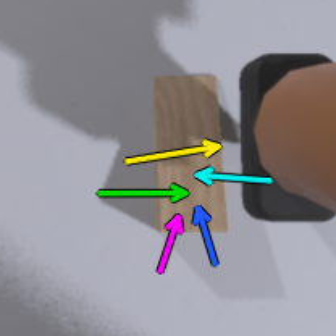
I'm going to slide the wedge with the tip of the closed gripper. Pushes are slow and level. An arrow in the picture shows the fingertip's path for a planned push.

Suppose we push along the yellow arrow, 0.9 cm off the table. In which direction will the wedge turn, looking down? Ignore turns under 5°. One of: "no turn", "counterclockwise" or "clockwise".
clockwise
